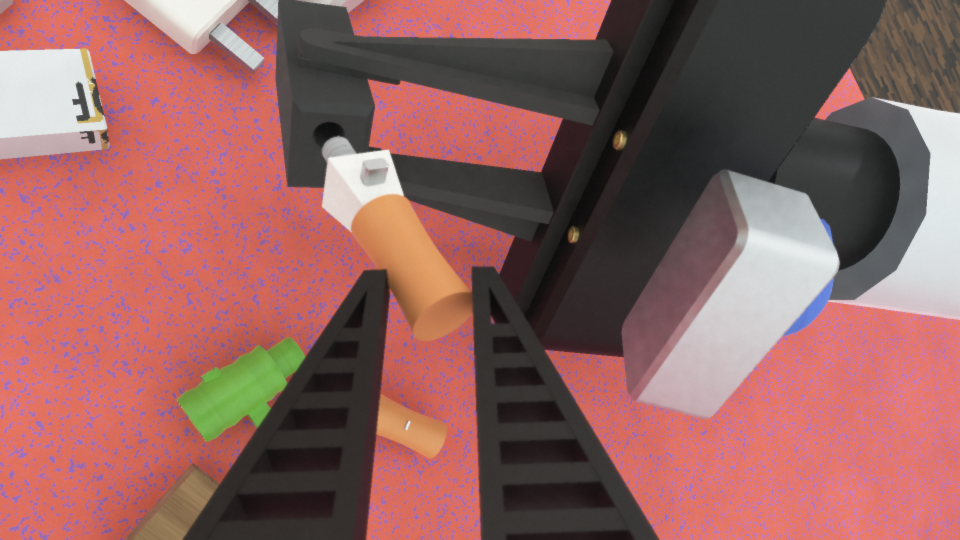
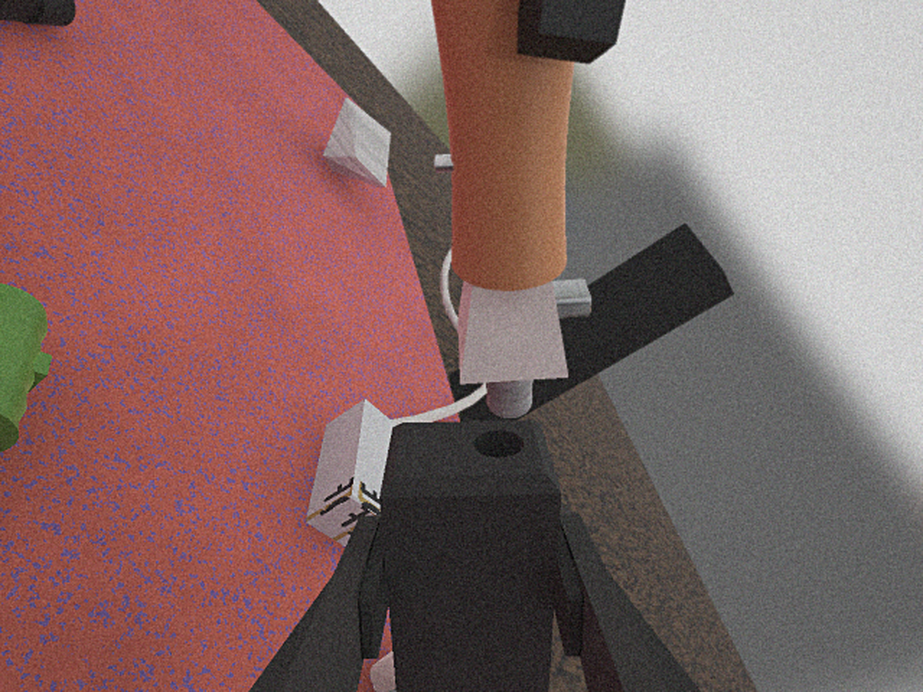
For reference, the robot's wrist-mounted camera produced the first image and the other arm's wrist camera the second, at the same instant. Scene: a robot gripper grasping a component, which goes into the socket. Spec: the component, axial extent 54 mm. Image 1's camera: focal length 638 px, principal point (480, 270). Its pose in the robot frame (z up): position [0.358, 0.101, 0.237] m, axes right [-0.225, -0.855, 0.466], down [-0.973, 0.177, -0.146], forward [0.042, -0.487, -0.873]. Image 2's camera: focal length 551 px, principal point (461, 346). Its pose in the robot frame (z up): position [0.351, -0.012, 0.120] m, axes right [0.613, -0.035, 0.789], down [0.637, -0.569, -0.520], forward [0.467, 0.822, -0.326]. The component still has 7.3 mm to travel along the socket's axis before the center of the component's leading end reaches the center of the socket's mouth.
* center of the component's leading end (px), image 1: (335, 147)
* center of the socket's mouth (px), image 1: (329, 136)
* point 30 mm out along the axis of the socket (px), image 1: (344, 215)
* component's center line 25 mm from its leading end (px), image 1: (381, 218)
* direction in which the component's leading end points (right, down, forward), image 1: [-0.51, -0.71, 0.49]
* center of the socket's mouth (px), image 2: (497, 442)
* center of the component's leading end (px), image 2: (509, 402)
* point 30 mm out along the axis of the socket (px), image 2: (499, 256)
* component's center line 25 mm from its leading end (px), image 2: (508, 260)
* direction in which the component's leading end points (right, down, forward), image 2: [0.06, 0.78, 0.63]
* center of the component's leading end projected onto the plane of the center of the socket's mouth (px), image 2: (508, 444)
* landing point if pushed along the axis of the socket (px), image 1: (331, 130)
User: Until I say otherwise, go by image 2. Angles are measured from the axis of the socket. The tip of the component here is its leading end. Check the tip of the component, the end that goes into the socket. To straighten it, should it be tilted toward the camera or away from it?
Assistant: Toward the camera
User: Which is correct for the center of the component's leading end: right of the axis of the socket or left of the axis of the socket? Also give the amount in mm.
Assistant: 2 mm right
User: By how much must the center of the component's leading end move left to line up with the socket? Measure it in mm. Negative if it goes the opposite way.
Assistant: 2
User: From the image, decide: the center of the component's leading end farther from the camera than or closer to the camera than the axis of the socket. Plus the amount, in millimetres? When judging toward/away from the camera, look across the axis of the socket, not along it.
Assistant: 0 mm
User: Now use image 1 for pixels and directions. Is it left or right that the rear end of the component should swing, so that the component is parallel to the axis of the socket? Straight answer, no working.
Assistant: left
